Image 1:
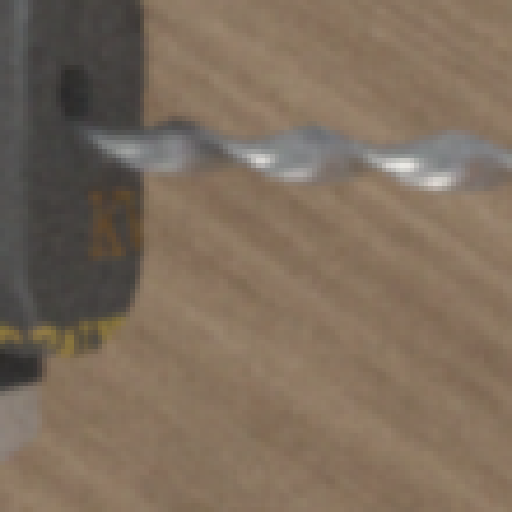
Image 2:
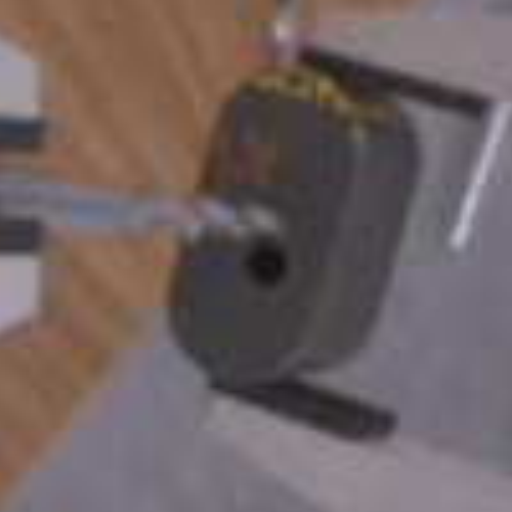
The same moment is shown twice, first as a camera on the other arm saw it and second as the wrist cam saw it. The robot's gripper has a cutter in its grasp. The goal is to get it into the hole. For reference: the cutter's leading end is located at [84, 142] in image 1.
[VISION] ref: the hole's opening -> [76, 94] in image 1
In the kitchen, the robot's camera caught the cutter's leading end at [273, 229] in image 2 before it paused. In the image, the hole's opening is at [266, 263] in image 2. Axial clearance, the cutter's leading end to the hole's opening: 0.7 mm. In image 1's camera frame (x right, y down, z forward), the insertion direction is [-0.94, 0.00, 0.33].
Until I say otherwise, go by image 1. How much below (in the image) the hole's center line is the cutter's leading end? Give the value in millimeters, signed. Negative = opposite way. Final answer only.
3.3
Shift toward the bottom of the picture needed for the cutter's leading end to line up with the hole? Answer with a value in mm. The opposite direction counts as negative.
-3.3
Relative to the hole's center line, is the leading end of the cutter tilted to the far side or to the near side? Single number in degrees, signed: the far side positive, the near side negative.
1
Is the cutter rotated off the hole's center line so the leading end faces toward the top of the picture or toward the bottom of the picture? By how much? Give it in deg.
Up, 3°
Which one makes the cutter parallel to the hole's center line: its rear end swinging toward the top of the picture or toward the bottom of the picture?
Up
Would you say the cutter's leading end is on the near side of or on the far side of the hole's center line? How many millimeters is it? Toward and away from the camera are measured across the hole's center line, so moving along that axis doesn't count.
Near side, 0.1 mm
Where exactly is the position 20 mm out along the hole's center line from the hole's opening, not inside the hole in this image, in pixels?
[343, 91]
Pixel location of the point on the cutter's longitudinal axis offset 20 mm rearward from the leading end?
[349, 156]
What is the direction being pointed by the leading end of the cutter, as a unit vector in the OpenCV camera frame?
[-0.94, -0.04, 0.35]
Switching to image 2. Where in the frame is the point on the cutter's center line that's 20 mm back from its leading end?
[184, 217]
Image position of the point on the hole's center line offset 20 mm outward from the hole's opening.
[170, 264]
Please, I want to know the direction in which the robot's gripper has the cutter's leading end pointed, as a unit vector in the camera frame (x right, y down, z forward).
[0.22, 0.04, 0.97]
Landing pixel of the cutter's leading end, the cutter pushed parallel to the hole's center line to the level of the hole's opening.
[277, 229]
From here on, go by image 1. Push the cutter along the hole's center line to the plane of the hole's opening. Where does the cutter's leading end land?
[75, 142]
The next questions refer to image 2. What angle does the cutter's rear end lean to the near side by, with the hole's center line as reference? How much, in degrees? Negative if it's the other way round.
2
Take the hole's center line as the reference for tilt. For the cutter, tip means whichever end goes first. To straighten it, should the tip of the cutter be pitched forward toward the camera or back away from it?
The tip should be pitched forward toward the camera.
